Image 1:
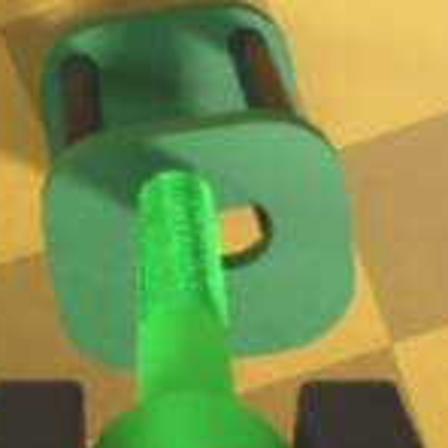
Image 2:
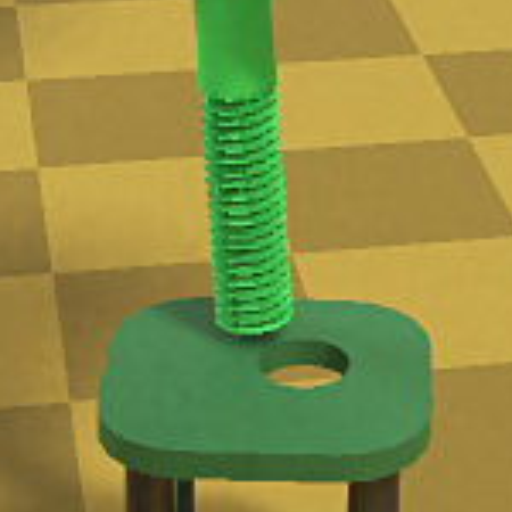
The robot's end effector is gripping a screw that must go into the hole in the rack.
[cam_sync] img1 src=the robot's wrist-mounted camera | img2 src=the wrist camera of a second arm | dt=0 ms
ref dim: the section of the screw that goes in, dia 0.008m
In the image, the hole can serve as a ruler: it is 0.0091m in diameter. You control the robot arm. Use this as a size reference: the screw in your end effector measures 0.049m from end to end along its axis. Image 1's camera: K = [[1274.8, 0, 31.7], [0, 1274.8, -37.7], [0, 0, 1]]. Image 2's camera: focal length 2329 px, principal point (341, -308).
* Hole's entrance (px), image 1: (230, 233)
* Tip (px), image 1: (175, 203)
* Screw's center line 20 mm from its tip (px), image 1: (181, 312)
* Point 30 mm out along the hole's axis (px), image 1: (283, 433)
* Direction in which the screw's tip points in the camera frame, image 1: [0.08, -0.30, 0.95]
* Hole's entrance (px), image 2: (304, 362)
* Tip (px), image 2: (254, 318)
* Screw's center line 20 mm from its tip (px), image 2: (241, 130)
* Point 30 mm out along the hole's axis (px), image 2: (305, 80)
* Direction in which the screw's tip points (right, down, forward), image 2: [0.06, 0.98, 0.16]
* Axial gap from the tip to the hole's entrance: 2 mm
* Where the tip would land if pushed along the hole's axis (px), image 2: (254, 332)
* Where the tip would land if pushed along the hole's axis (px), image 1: (173, 195)
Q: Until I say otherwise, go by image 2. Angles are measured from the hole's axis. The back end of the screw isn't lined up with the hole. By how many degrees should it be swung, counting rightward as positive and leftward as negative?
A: +3.8°
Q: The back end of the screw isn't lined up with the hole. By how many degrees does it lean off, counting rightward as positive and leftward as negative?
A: -3.8°
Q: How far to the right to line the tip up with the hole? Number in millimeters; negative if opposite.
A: 5
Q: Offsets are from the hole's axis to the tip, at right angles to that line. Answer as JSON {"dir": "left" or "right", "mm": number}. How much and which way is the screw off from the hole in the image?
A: {"dir": "left", "mm": 5}
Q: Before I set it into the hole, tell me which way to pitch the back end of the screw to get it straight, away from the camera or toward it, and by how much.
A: Toward the camera by 4.5°
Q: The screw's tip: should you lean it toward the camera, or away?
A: away
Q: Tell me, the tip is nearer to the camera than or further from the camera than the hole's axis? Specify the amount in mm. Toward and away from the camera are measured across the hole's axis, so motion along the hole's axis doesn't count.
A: 6 mm further
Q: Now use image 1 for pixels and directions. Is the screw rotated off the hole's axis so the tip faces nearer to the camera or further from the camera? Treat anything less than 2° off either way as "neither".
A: Further
